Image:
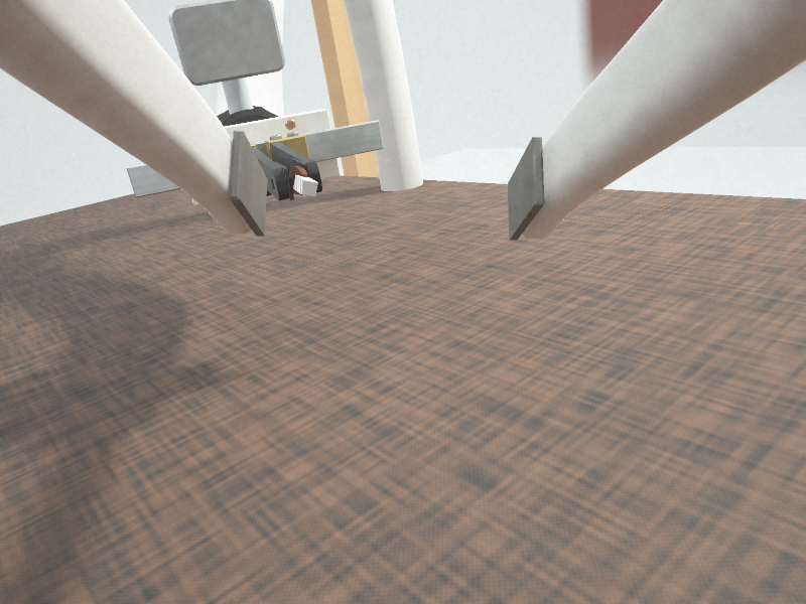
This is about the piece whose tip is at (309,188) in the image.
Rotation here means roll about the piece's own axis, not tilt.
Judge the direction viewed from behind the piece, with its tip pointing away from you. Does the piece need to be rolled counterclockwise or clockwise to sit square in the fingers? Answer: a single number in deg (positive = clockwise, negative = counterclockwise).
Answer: 22
